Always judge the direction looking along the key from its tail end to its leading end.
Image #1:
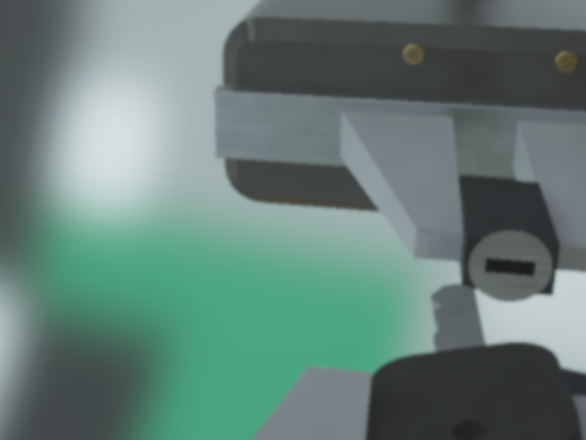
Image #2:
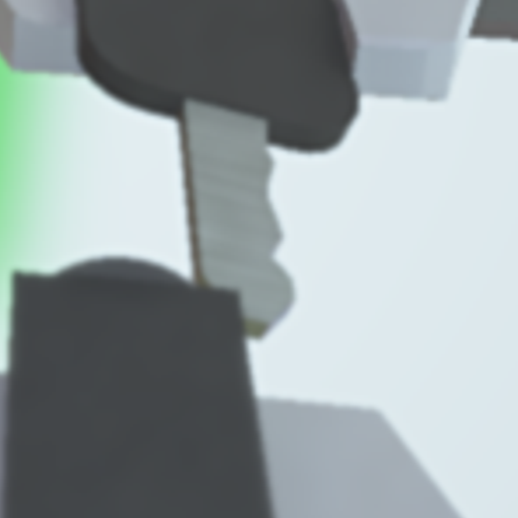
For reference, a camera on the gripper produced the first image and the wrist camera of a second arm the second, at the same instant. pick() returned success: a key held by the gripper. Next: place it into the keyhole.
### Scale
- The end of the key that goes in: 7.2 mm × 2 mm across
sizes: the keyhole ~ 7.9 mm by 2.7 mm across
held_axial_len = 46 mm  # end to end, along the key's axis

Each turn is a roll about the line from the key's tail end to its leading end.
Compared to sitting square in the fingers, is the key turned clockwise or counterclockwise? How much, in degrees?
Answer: counterclockwise, 15°

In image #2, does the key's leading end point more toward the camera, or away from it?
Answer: toward

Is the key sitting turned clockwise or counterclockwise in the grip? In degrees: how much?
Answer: counterclockwise, 15°
